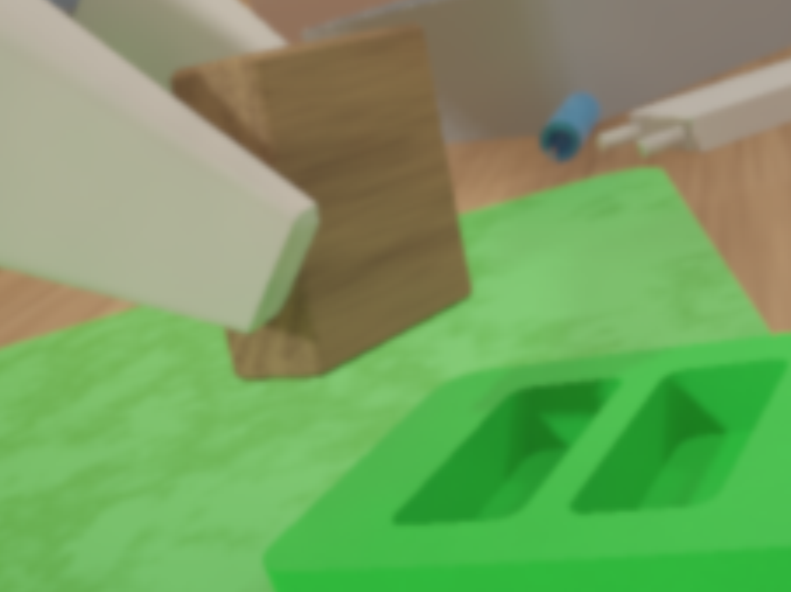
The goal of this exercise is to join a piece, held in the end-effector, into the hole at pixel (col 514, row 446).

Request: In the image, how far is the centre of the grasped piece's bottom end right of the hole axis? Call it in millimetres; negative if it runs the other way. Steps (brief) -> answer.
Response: Lower end at (361, 338), hole at (514, 446)
Gap along the axis ≈ 13.4 mm
Pushed straight in, it lands at (400, 455)
Its miss has a component of 111.2 px left
Scale that way ≈ 9.73 px/mm
Offset = 111.2 / 9.73 = 11.4 mm
So: -11.4
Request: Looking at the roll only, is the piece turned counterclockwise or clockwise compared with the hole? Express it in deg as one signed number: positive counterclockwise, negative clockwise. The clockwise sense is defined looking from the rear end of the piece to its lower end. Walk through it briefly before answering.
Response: Across its lower end, its midline runs from (324, 340) to (401, 335)
Matched to the hole, that would run from (322, 341) to (402, 334)
So it's rolled about 4° clockwise
So: -4
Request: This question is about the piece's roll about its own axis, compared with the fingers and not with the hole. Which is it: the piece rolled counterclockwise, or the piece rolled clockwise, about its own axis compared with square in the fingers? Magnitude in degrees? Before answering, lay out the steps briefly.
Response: Across its lower end, its midline runs from (324, 340) to (401, 335)
Square in the fingers, that would run from (317, 344) to (407, 331)
So it's rolled about 18° clockwise
So: 18° clockwise
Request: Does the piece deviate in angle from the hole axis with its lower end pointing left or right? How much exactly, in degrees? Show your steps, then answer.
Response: Lower end at (361, 338)
30 mm back along its center line: (302, 47)
If it were straight, that would be at (274, 54)
The difference has a component of 28.8 px right
At about 10.14 px/mm, that's 28.8 / 10.14 = 2.8 mm
Its rear end leans asin(2.8 / 30) = 5° that way, so its lower end points left
So: 5° left
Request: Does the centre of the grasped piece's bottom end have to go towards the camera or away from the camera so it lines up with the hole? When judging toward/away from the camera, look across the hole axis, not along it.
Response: towards
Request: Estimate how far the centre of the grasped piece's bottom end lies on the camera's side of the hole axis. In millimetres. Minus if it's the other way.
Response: -7.5
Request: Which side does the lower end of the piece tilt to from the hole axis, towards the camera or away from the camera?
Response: towards
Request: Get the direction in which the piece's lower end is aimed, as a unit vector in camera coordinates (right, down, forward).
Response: [0.17, 0.96, 0.24]
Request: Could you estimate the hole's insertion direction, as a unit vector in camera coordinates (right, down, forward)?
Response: [0.25, 0.92, 0.31]
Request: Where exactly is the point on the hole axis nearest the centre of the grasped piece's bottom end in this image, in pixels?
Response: (477, 322)
